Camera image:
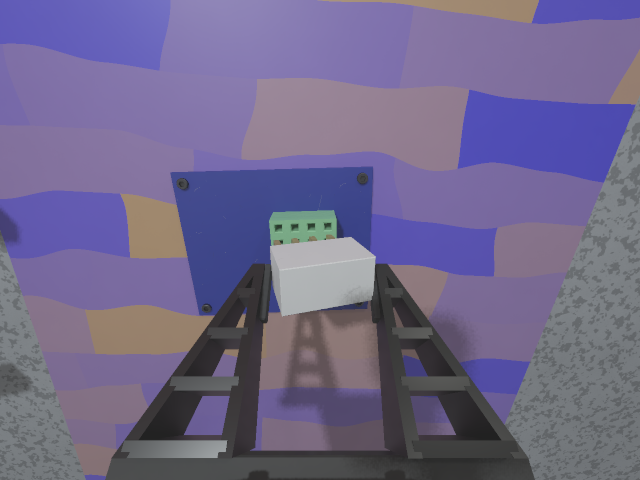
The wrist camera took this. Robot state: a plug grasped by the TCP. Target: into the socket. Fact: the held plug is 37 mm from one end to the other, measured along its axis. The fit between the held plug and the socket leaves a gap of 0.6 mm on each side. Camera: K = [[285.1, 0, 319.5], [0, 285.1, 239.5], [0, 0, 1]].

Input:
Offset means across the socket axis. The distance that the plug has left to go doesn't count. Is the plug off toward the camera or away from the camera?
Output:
away from the camera
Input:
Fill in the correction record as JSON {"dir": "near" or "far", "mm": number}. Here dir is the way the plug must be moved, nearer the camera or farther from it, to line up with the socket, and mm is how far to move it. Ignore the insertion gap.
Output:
{"dir": "near", "mm": 1.5}
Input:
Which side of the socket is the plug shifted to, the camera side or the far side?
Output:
The far side, 1.5 mm.
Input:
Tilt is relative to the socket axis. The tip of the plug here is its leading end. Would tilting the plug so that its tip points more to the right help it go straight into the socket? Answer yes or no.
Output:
yes
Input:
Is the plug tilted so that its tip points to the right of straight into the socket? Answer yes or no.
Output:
no
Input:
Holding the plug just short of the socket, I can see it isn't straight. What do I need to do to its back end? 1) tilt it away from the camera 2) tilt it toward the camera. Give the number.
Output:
1
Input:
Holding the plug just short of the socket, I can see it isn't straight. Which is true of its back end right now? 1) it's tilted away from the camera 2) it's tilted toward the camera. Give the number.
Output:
2
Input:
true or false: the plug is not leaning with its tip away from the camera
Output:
false
